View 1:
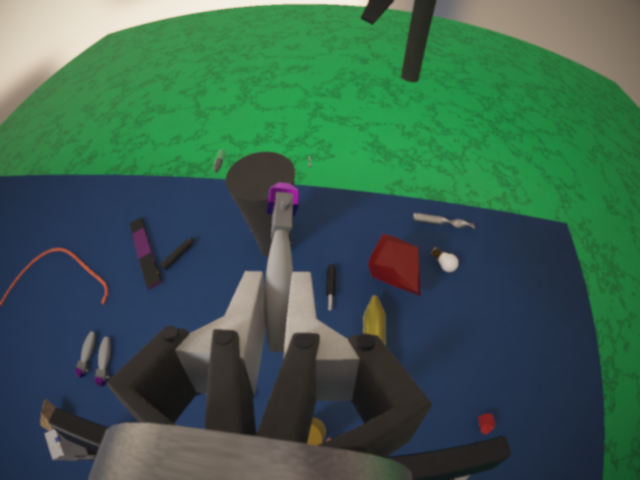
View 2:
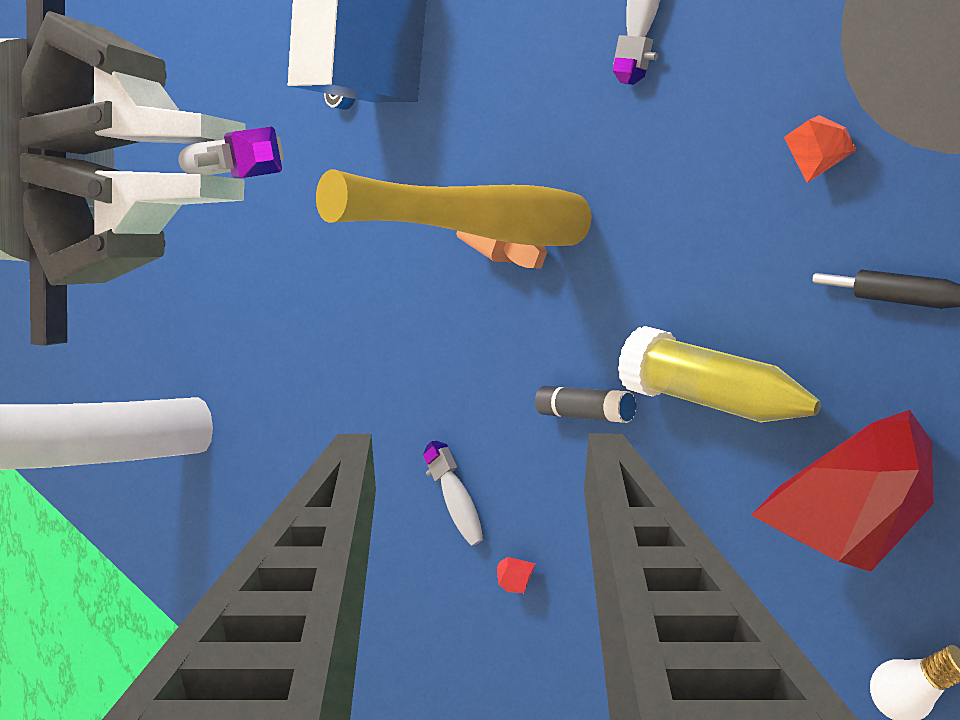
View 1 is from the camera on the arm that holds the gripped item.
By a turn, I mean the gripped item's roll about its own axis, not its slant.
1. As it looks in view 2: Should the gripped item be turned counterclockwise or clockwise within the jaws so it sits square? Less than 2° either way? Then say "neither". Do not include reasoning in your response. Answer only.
Clockwise
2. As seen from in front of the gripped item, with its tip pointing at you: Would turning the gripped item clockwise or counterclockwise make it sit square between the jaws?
Clockwise
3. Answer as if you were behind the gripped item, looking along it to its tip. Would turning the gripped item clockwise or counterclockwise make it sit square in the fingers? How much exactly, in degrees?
13° counterclockwise
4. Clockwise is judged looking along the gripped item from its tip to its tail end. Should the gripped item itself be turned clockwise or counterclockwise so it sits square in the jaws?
Clockwise
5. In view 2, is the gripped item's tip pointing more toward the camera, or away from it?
Toward
